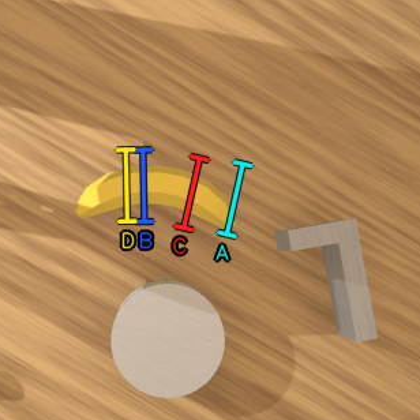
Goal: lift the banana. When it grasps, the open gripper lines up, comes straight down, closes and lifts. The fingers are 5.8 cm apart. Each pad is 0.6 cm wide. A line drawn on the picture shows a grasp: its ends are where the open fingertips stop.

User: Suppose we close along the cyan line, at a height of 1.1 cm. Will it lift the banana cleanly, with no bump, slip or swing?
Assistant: No
